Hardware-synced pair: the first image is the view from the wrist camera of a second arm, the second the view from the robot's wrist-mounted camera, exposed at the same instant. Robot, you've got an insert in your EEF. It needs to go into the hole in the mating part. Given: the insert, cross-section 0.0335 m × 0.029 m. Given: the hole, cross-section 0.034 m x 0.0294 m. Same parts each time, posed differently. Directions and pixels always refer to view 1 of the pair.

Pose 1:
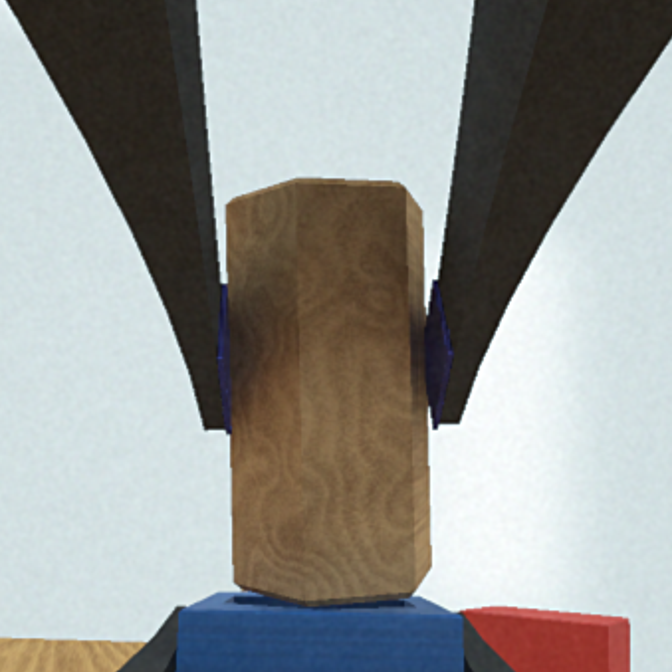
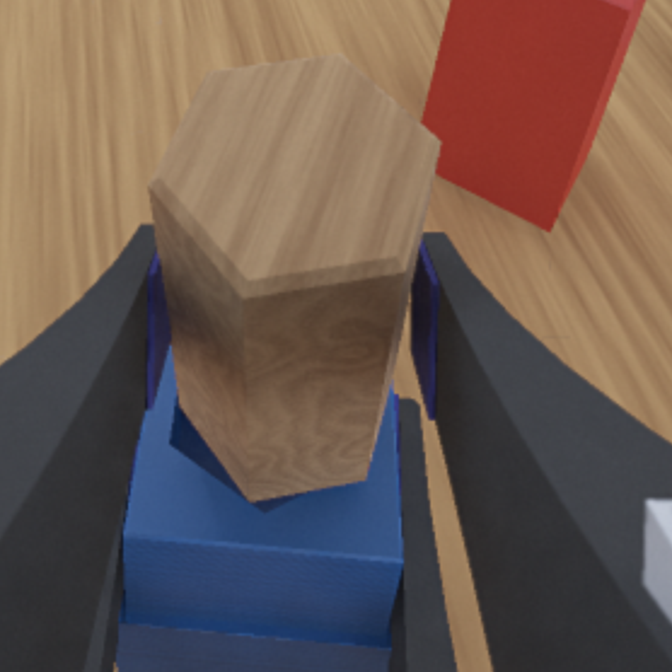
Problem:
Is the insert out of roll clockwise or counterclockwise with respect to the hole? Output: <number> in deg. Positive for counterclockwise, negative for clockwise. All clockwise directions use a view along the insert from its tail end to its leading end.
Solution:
-17
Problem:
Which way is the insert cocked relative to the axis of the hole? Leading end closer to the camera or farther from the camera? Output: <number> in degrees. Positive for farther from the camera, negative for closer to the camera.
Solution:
+11
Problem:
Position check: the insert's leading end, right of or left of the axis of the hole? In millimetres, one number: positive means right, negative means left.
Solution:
+2.6
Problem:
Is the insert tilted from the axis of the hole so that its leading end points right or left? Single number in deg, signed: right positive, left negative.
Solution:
+2
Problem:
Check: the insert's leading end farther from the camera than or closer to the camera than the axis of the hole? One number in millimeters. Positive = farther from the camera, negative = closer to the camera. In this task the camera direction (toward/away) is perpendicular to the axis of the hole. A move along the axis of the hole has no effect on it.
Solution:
-0.2
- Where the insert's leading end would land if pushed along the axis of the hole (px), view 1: [335, 601]

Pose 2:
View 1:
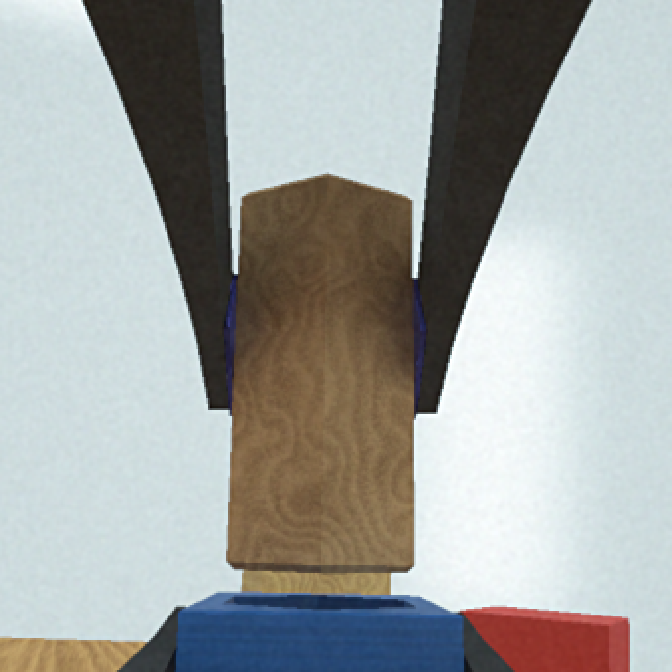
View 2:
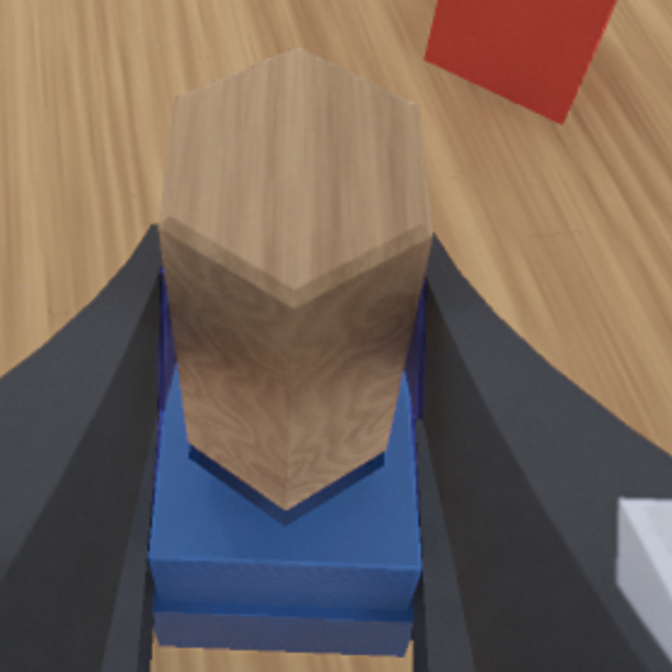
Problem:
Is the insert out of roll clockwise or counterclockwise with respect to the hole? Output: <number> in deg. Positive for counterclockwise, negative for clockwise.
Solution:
0
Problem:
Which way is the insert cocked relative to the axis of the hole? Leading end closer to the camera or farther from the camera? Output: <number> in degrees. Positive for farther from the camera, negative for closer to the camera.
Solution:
0
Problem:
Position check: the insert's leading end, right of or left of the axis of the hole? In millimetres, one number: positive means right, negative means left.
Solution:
0.0
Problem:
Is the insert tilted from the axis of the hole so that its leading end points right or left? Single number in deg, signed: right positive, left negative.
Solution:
0
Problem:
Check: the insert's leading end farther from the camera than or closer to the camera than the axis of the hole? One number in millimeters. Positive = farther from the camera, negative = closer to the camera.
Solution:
0.0
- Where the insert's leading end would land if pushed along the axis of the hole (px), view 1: [319, 601]

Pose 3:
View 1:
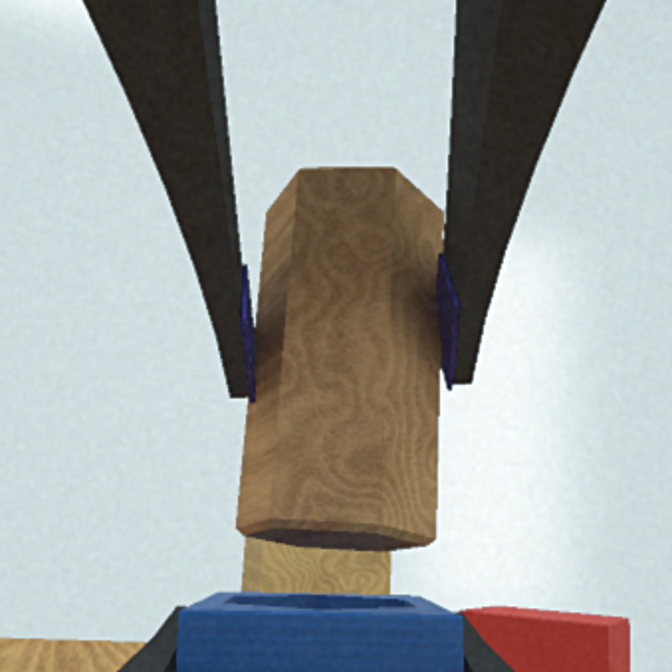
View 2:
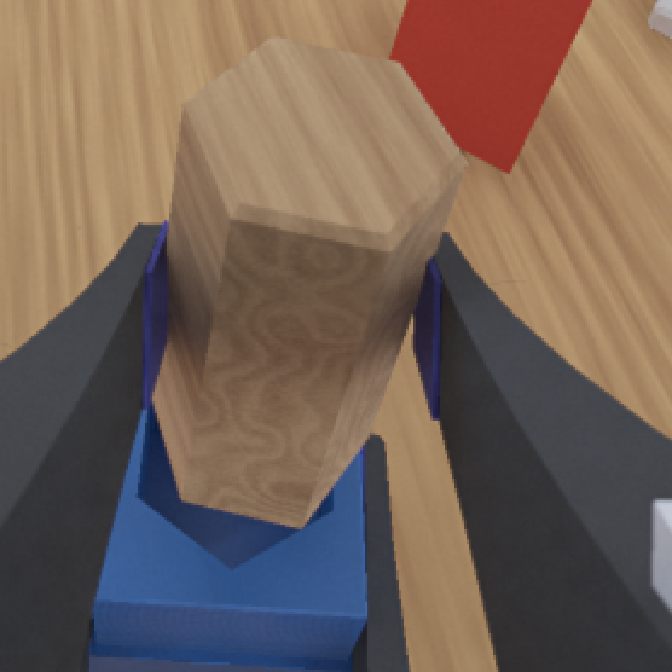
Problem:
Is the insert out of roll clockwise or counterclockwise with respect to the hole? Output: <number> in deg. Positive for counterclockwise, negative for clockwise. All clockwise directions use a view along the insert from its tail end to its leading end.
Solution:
+22
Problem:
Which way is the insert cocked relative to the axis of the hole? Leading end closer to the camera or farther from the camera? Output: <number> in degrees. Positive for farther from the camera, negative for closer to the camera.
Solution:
-6
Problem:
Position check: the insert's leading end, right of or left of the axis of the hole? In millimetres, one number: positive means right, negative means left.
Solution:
+2.2
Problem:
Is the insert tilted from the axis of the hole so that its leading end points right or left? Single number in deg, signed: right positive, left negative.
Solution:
-3
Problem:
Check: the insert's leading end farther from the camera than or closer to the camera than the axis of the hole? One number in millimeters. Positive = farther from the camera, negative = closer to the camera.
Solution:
+0.2
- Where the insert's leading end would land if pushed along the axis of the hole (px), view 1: [332, 601]

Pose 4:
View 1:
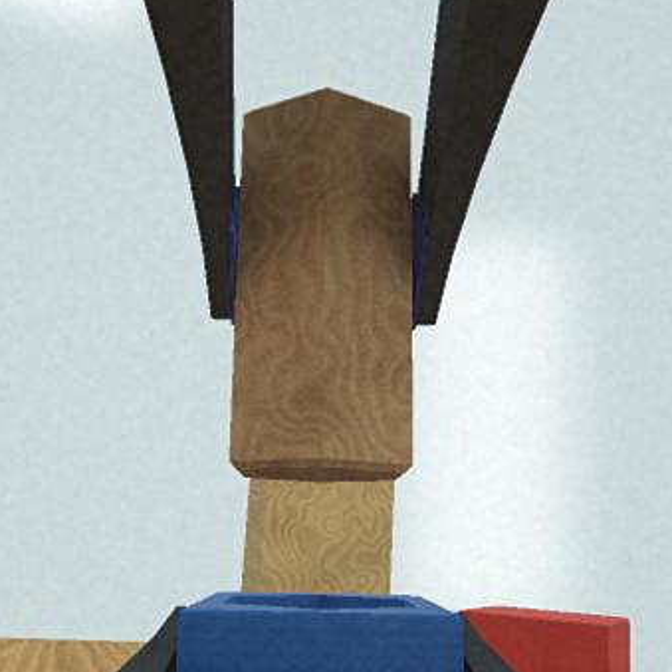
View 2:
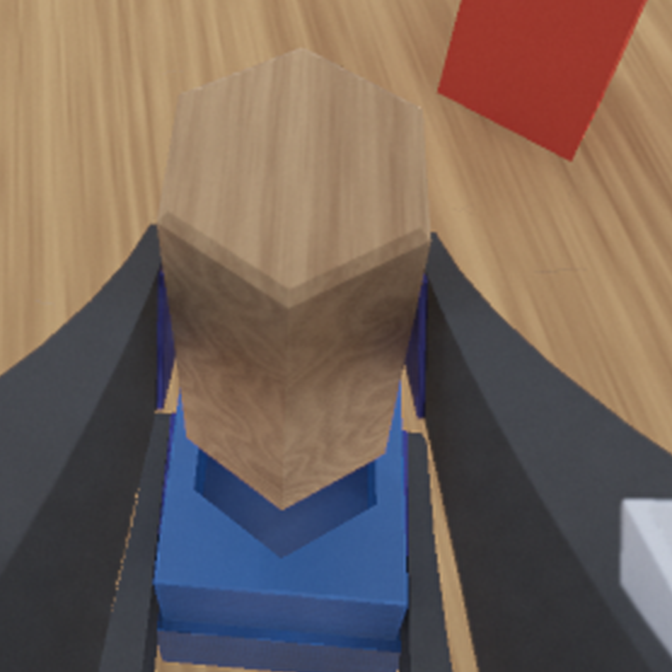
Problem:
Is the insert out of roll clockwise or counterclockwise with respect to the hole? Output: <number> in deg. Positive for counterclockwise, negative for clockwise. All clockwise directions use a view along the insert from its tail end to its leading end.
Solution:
0
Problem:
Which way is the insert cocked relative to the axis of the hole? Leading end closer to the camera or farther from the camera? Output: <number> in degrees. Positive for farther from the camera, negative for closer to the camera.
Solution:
0
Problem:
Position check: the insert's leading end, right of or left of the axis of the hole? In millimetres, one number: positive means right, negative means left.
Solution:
-0.2
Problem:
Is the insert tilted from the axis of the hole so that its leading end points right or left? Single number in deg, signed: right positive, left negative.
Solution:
0
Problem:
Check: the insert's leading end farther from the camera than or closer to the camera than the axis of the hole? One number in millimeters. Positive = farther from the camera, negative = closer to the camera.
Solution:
0.0
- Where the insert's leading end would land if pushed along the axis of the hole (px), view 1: [318, 601]

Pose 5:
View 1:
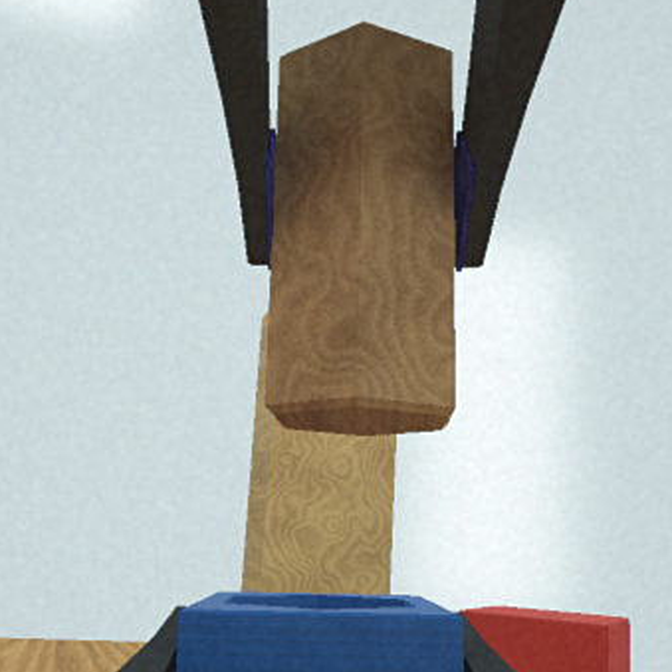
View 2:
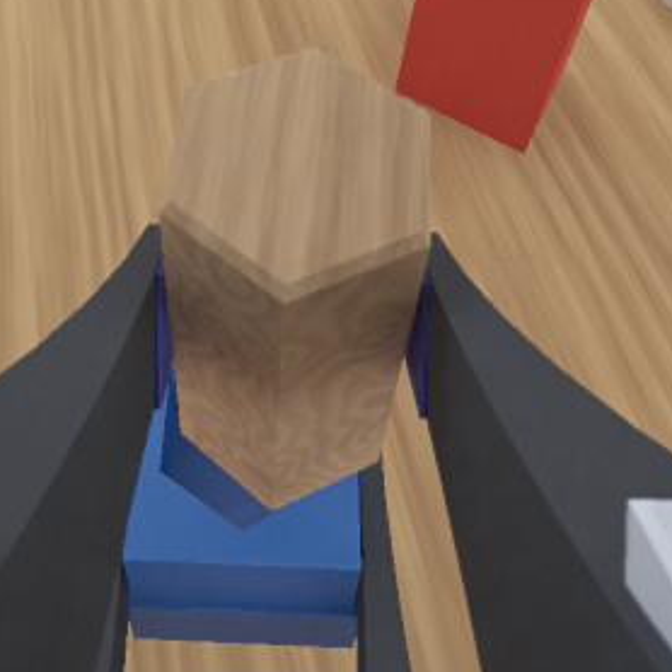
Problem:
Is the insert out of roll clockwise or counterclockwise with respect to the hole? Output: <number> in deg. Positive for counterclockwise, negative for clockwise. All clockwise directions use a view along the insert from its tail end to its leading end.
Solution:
-5
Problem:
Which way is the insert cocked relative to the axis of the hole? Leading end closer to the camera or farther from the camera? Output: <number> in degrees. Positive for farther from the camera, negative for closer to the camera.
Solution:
0
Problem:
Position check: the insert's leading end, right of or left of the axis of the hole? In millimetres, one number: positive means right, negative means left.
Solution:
+6.4
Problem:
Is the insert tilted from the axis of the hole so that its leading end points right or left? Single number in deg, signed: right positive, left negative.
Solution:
-1
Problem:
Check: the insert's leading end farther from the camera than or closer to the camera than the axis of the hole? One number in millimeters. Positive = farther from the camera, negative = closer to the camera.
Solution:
-5.9
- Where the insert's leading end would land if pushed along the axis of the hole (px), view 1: [359, 604]

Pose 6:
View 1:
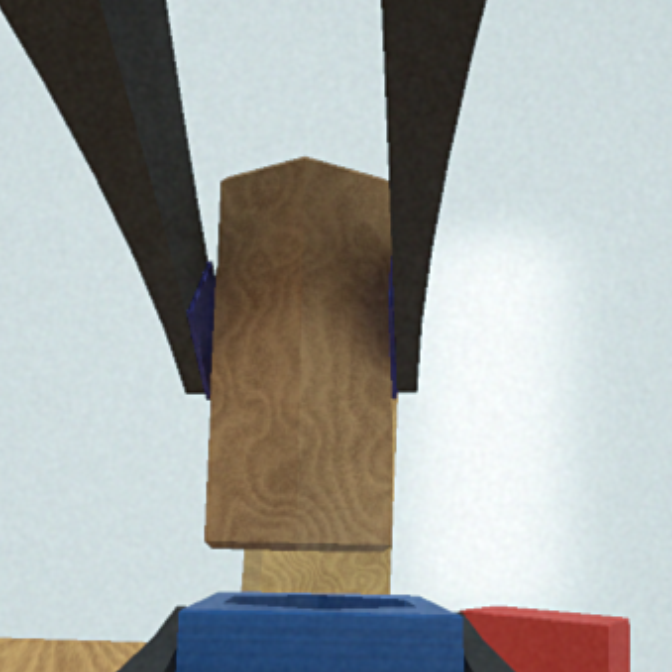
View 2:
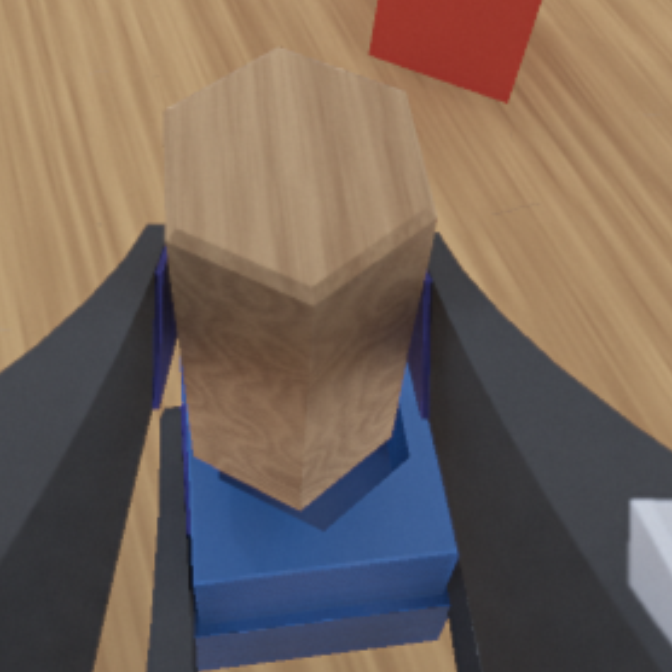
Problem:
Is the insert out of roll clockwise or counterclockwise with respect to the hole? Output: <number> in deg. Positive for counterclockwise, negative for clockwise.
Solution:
-1
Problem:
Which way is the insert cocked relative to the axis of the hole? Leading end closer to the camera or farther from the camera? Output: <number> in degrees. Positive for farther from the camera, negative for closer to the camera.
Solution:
0
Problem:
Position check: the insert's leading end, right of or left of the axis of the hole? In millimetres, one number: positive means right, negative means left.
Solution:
-3.5
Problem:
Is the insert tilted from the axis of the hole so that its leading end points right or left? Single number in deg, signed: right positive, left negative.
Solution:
0
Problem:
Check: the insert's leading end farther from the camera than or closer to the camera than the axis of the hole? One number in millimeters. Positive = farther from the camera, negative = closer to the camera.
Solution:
+0.1
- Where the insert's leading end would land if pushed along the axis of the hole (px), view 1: [298, 600]
